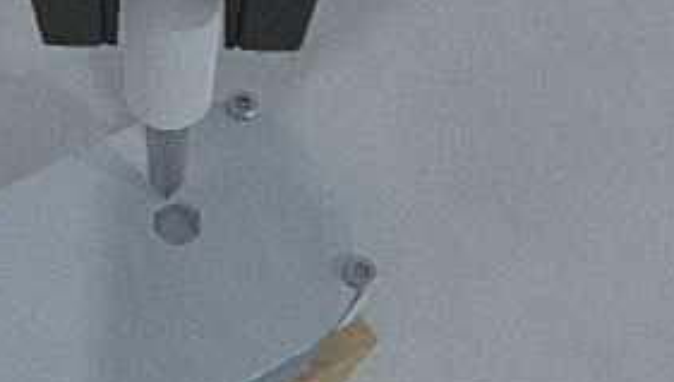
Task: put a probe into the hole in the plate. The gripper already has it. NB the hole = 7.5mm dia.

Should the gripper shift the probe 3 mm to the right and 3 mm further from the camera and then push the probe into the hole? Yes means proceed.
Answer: No. That move goes the wrong way. Swing the probe's upper end 4.8° to the right, pivoting on its bottom. Shift the probe 3 mm to the right and 3 mm nearer to the camera. Then slide it straight in.
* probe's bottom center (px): (165, 197)
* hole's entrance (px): (177, 222)
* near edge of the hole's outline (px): (171, 244)
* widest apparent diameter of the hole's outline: 49 px
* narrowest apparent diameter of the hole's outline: 44 px
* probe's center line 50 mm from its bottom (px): (171, 19)
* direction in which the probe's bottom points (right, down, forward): [0.06, 0.45, 0.89]
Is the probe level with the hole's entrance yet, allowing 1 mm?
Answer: yes
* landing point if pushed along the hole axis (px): (165, 198)
